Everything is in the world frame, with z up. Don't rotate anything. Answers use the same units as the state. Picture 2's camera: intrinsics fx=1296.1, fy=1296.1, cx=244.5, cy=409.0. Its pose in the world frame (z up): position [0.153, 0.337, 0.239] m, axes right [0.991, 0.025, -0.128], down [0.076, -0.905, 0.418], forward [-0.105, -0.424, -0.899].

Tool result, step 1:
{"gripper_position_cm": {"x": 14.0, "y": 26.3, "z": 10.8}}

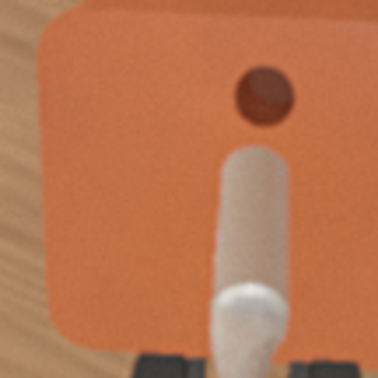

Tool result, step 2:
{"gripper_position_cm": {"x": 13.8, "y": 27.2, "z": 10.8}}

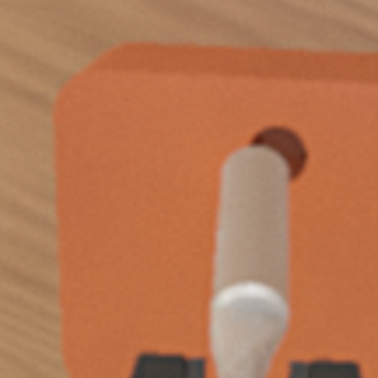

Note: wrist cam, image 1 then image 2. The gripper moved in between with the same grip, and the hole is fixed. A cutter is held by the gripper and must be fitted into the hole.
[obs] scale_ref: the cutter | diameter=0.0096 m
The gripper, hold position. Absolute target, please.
{"x": 13.8, "y": 27.2, "z": 10.8}
